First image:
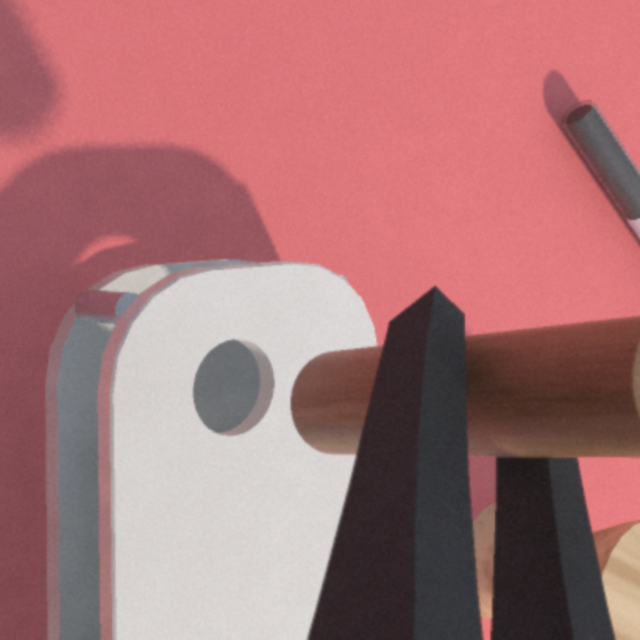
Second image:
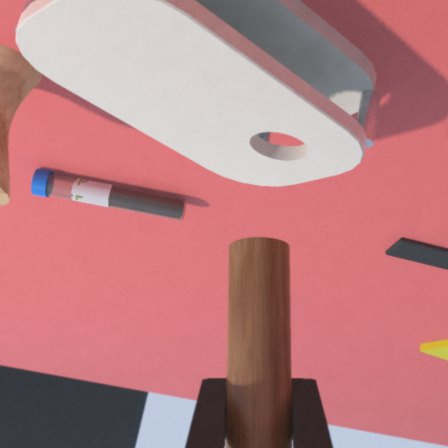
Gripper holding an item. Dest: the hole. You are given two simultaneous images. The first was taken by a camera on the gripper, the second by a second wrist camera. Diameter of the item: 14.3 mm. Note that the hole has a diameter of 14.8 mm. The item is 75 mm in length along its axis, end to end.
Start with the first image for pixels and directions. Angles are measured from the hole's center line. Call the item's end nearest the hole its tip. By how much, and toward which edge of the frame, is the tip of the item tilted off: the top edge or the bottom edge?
5° toward the bottom edge

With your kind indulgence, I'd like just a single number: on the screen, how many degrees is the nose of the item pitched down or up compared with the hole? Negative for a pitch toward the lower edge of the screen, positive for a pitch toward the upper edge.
-5°

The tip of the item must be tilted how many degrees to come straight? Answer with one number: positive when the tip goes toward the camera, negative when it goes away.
+9°

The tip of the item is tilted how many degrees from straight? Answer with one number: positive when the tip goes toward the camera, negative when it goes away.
-9°
